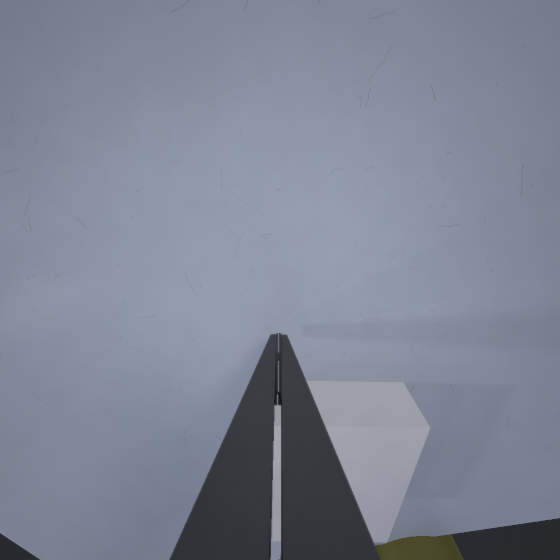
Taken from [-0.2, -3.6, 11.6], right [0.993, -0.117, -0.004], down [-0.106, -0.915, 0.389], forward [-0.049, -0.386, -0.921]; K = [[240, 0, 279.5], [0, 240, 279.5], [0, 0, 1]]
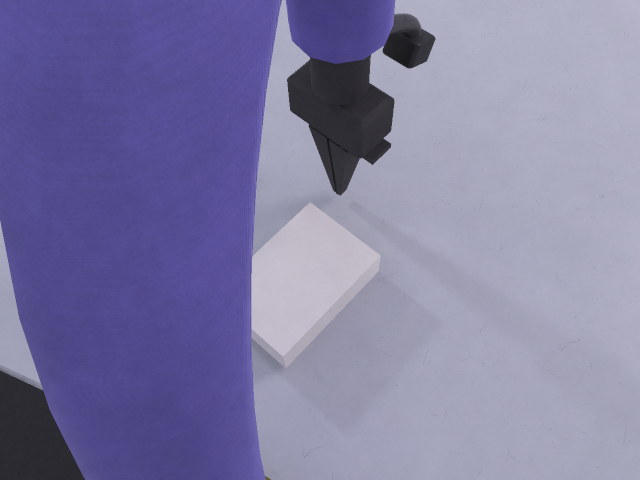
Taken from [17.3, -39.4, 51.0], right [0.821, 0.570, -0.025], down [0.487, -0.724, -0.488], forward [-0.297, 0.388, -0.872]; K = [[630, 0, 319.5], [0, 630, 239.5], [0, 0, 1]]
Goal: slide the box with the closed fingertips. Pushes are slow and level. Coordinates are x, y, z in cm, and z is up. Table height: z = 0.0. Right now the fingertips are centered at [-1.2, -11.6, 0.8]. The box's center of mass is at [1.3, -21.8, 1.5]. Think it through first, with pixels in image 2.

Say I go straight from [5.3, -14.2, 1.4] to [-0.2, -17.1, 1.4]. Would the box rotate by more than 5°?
Center of mass: [298, 282]
Path: [384, 241] to [315, 235]
Looking along the push, its line passes 4.9 cm right of the center of mass.
Pushing on the right turns it counterclockwise.
Answer: Yes
